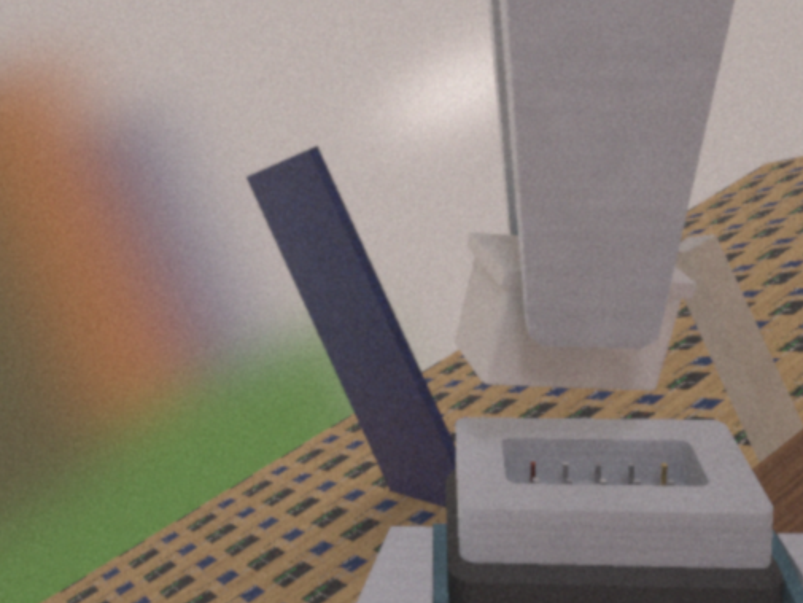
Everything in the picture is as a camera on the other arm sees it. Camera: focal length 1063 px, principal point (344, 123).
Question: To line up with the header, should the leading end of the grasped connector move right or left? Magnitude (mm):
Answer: right, 6 mm
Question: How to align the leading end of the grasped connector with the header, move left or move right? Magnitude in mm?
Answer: right, 6 mm
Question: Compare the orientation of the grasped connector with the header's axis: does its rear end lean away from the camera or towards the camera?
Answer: towards
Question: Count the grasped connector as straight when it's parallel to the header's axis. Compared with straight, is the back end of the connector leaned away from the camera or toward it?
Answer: Toward the camera
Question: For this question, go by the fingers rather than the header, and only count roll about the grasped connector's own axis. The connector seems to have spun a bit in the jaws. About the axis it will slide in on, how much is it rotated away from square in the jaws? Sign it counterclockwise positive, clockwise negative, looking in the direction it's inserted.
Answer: 20°
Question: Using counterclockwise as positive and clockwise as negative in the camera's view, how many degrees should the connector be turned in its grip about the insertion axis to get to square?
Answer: -20°
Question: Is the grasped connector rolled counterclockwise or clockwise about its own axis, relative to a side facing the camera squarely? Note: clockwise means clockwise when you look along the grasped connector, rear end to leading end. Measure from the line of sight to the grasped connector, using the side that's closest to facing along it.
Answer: counterclockwise
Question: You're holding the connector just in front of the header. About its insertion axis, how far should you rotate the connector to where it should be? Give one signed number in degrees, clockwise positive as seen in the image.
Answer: +19°
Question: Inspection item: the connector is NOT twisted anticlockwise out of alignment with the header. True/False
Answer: False
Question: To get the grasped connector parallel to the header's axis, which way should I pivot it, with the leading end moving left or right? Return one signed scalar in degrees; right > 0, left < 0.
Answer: 13
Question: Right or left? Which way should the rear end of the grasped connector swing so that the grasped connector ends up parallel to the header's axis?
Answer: left
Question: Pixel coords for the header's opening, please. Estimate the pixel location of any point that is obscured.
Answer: (600, 461)
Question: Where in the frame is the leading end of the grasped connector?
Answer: (554, 366)
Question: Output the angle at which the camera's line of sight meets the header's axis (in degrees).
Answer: 62 degrees
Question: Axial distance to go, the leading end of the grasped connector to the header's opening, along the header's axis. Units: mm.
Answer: 13 mm
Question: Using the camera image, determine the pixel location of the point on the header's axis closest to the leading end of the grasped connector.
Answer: (602, 367)
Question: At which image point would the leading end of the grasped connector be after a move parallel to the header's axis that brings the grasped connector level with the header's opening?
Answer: (553, 459)
